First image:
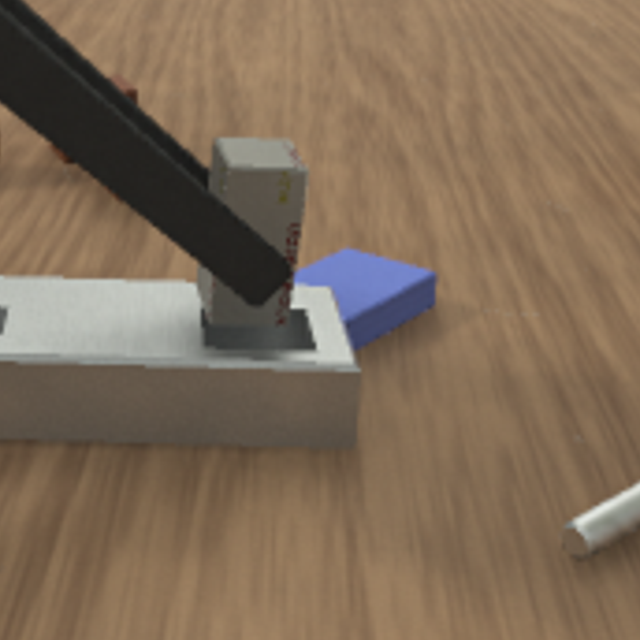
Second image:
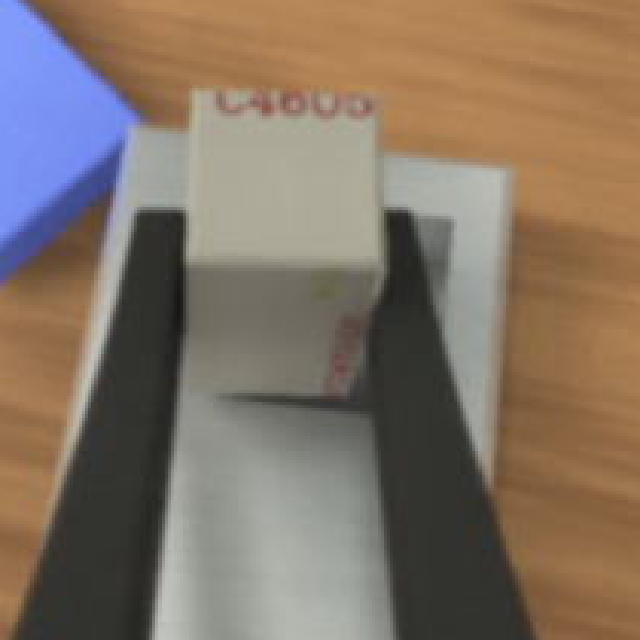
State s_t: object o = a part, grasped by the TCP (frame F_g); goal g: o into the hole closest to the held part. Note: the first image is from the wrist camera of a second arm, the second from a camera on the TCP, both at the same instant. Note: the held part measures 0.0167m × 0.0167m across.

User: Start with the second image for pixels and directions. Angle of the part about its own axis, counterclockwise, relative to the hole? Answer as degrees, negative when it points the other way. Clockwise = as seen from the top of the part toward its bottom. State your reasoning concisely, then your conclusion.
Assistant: Across its bottom, its midline runs from (194, 318) to (338, 321)
Matched to the hole, that would run from (195, 308) to (338, 331)
So it's rolled about 8° counterclockwise
So: 8
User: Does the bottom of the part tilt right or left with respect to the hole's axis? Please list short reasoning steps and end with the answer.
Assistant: Bottom at (266, 320)
30 mm back along its center line: (282, 201)
If it were straight, that would be at (244, 216)
The difference has a component of 40.3 px right
At about 11.24 px/mm, that's 40.3 / 11.24 = 3.6 mm
Its top leans asin(3.6 / 30) = 7° that way, so its bottom points left
So: left
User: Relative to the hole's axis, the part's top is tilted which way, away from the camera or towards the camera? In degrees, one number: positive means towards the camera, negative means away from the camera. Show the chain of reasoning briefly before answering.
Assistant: If it were straight, the part would be seen about 18° from end-on
It's seen about 21° from end-on
Its top leans 21 - 18 = 3° away from the camera, so its bottom points towards the camera
So: -3
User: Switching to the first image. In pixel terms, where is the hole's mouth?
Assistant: (256, 328)
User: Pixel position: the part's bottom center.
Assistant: (240, 308)
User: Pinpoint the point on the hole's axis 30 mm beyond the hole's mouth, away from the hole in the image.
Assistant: (264, 189)
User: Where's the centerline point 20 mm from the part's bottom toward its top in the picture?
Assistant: (252, 221)
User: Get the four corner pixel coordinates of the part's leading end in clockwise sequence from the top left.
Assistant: (198, 290), (268, 291), (283, 326), (211, 325)
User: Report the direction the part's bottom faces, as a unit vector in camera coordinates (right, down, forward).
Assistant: [-0.11, 0.95, 0.29]
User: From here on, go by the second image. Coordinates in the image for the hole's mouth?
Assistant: (338, 305)
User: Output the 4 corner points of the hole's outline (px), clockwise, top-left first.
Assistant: (250, 196), (454, 219), (434, 424), (217, 396)
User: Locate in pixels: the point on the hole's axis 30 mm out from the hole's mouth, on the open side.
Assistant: (331, 200)
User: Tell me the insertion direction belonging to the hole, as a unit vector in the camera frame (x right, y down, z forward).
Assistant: [0.06, 0.46, 0.88]
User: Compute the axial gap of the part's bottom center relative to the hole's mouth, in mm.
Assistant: 1.4 mm
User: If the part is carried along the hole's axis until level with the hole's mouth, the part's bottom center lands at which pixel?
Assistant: (267, 324)
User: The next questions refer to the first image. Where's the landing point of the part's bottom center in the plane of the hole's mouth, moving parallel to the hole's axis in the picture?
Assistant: (240, 314)
